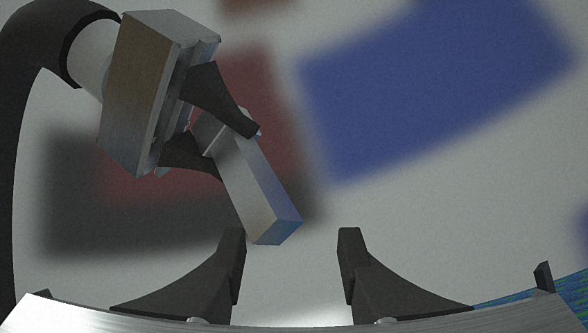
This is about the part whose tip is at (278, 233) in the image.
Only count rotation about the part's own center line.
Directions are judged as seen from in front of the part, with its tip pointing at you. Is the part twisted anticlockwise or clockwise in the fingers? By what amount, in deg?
Clockwise, 14°

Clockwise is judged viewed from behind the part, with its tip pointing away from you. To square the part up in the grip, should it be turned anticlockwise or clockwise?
Clockwise

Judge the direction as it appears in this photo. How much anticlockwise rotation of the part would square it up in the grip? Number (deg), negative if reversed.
14
